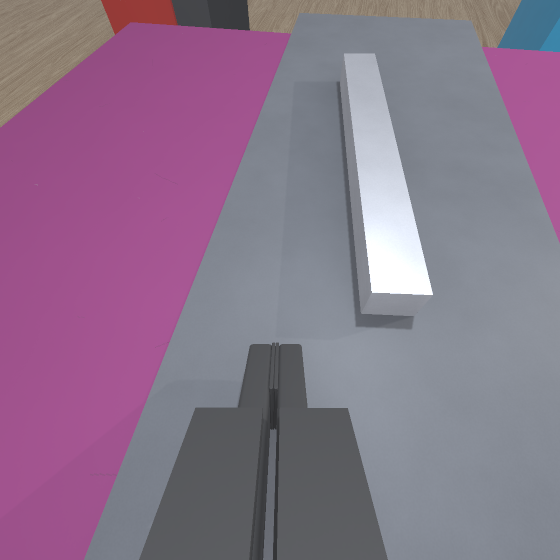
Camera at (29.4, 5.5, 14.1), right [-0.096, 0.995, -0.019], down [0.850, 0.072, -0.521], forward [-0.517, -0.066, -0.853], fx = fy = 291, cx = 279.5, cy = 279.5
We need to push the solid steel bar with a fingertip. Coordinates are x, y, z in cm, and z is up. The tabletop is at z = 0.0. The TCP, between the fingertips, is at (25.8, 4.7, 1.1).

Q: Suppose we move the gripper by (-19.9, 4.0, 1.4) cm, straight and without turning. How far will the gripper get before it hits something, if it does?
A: About 13.0 cm
